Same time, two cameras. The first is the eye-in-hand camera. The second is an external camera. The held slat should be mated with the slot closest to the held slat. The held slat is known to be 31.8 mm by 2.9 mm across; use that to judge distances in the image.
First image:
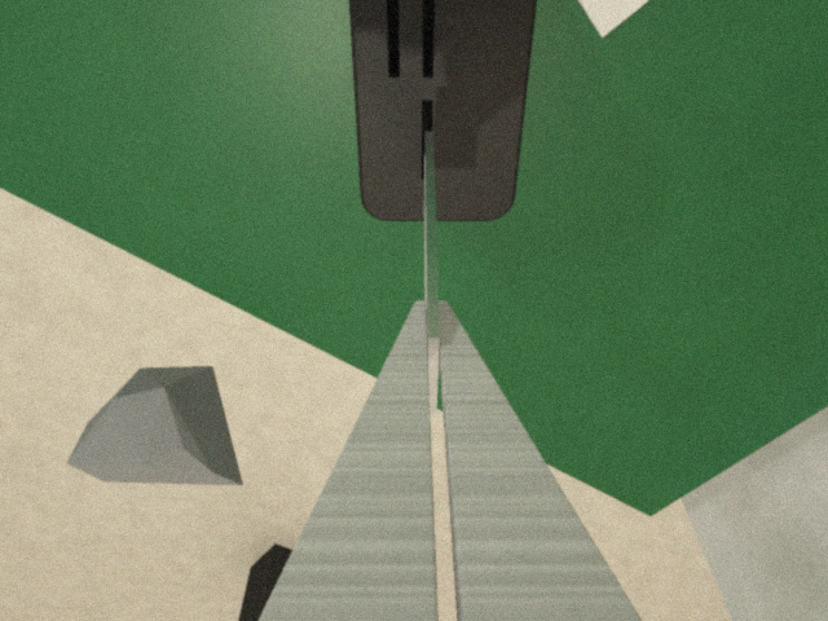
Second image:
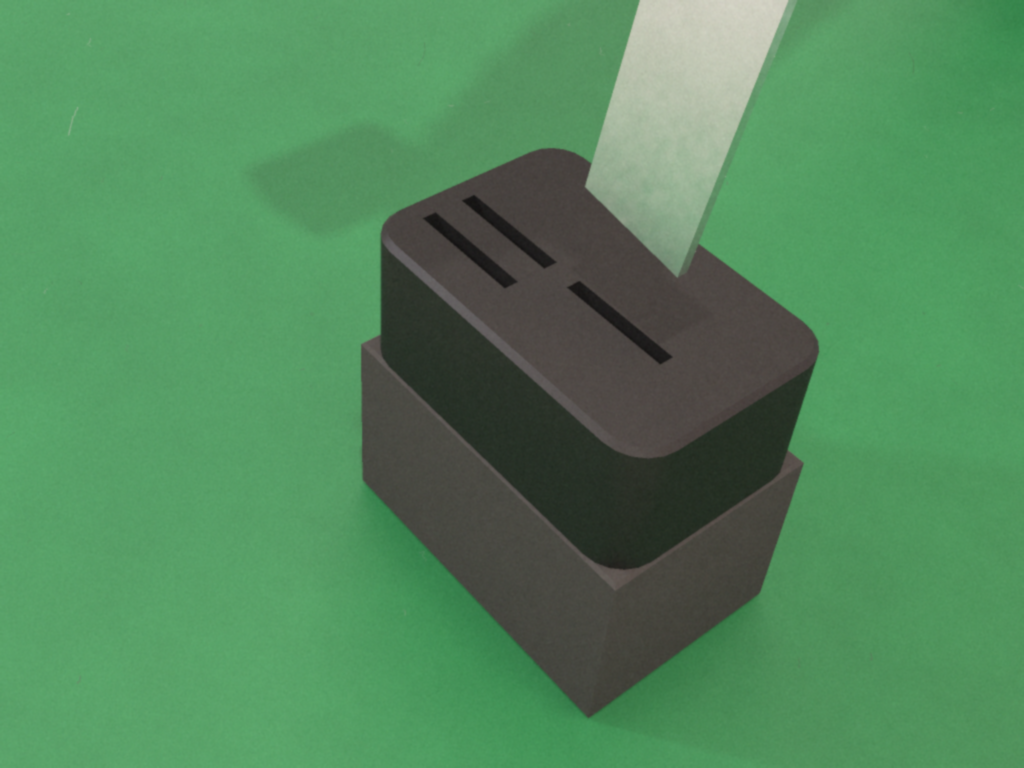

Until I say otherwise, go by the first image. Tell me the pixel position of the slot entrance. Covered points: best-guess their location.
[426, 141]

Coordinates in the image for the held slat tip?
[428, 170]

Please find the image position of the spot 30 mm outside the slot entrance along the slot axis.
[428, 172]

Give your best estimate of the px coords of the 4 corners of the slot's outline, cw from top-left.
[421, 100], [432, 100], [431, 179], [421, 179]

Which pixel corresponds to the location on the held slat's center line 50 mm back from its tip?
[430, 260]

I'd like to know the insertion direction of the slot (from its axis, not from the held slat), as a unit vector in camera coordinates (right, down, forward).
[0.00, -0.60, 0.80]

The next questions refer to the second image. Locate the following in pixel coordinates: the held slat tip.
[634, 229]

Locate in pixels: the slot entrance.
[618, 321]

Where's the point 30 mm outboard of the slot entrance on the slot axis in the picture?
[635, 223]

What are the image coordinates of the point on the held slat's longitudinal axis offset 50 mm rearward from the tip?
[695, 55]

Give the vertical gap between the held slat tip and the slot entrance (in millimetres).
28 mm

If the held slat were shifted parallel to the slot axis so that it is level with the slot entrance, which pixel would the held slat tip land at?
[619, 321]

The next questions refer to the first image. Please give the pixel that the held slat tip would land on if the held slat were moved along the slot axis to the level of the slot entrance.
[427, 141]

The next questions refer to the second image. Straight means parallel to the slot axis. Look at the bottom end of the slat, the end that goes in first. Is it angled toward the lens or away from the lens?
away

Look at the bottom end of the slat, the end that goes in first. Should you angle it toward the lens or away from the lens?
toward
